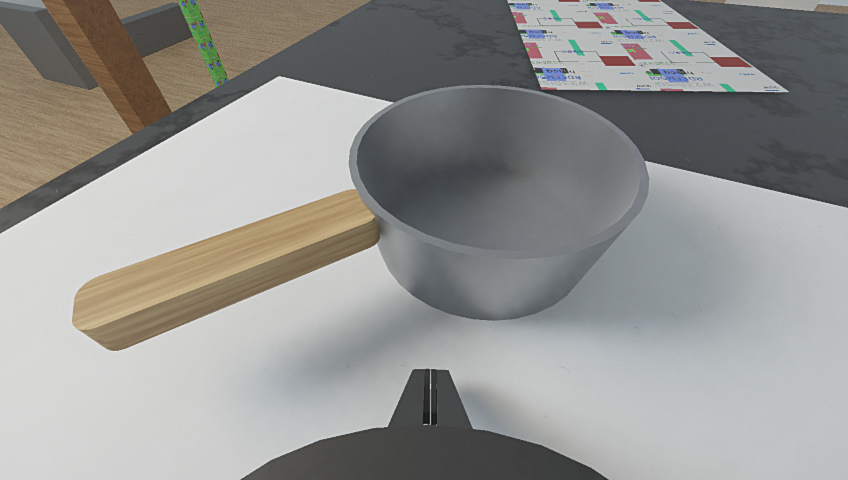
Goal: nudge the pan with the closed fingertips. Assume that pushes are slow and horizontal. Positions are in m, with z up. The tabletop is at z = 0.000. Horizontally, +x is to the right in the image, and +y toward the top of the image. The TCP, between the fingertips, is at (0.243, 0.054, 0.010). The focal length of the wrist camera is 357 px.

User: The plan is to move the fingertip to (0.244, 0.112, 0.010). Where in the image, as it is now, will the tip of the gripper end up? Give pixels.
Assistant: (430, 256)

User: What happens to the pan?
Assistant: It slides, and turns clockwise by about 10° (seen from above).
